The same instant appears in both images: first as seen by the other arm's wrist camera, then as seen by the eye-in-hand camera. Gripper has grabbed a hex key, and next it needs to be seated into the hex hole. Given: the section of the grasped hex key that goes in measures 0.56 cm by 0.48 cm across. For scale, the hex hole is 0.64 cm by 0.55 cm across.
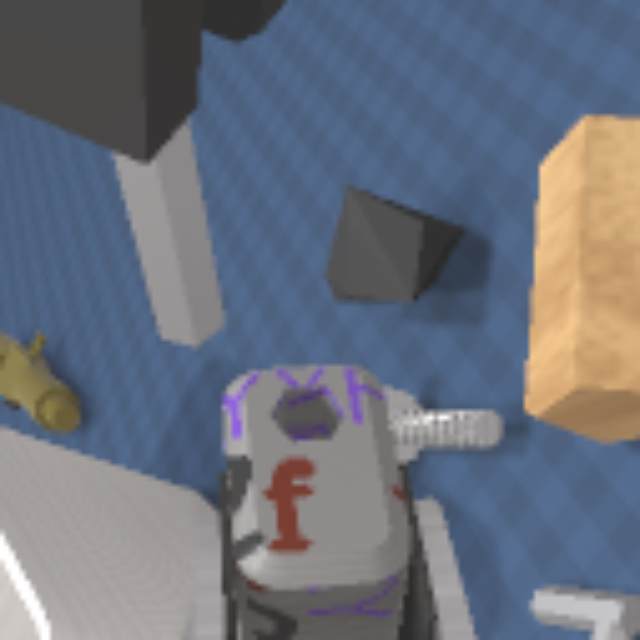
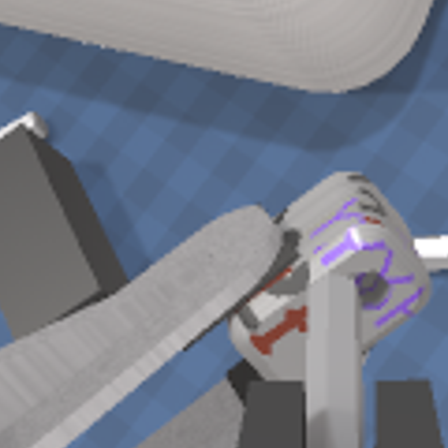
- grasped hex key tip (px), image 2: (334, 294)
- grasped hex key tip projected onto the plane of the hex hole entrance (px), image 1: (198, 421)
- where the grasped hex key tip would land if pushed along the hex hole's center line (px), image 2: (316, 240)
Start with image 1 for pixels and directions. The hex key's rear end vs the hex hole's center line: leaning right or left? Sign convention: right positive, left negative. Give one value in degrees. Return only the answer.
-4
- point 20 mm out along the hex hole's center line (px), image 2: (399, 385)
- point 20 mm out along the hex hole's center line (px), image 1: (312, 240)
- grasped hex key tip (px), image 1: (190, 319)
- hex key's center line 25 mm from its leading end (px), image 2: (334, 426)
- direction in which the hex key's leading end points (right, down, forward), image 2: [0.00, -0.28, 0.96]
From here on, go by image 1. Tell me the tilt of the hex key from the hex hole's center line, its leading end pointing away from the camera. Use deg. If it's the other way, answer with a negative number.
+8
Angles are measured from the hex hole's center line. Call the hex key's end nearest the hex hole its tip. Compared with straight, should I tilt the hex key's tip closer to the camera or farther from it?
Closer to the camera.
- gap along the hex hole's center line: 1.26 cm
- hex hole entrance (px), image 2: (365, 294)
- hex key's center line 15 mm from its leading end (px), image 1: (162, 191)
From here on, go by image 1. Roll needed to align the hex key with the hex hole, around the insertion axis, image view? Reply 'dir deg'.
ccw 22
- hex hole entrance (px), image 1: (308, 413)
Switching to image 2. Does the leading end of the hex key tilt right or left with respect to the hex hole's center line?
right
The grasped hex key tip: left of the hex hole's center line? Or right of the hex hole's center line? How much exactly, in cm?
left, 0.30 cm
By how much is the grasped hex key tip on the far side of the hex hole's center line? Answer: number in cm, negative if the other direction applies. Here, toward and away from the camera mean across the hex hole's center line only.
-0.85
